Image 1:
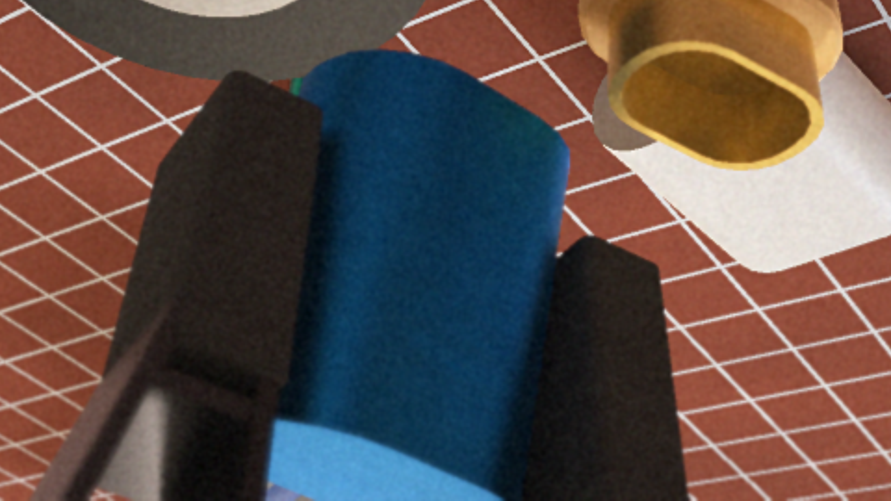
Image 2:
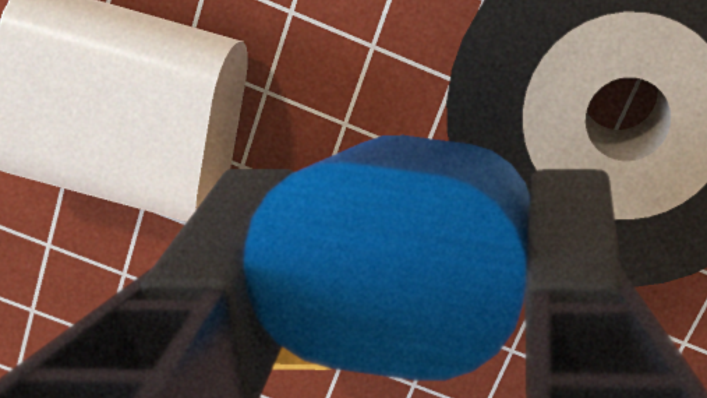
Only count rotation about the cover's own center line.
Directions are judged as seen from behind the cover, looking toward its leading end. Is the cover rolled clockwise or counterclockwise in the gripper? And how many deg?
clockwise, 8°

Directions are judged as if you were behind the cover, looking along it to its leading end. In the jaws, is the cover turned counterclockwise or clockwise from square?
clockwise

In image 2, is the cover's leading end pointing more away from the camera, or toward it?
away
